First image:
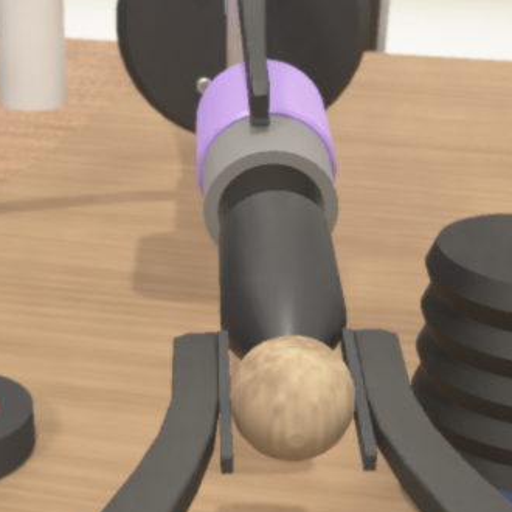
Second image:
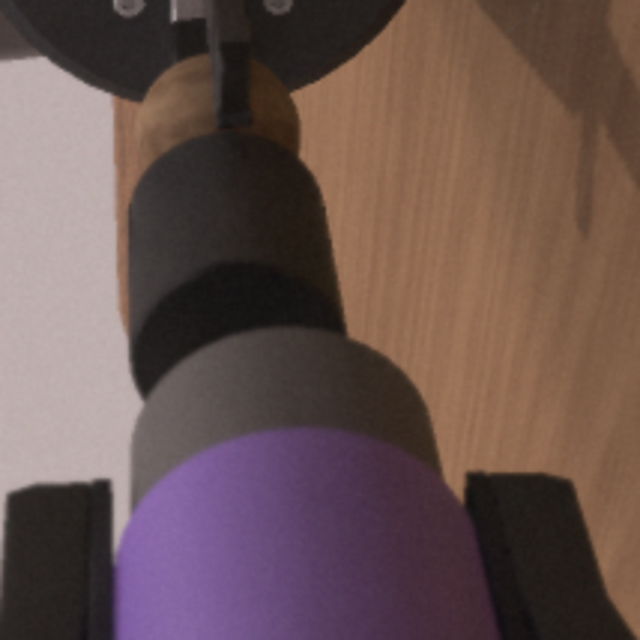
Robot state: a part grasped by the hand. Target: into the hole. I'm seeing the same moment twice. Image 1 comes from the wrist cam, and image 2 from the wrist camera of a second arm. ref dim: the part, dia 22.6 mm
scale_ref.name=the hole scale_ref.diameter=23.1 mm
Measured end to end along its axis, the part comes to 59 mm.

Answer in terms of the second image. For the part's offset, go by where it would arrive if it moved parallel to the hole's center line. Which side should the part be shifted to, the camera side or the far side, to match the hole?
The far side, 0.7 mm.
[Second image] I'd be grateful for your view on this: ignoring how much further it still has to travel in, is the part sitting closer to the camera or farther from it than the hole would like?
closer
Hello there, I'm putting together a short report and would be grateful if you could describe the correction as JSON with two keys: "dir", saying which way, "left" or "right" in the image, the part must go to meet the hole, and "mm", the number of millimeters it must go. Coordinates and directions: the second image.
{"dir": "right", "mm": 3.2}
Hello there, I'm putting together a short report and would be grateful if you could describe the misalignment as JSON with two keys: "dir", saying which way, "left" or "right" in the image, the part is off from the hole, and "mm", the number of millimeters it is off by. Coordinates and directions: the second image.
{"dir": "left", "mm": 3.2}
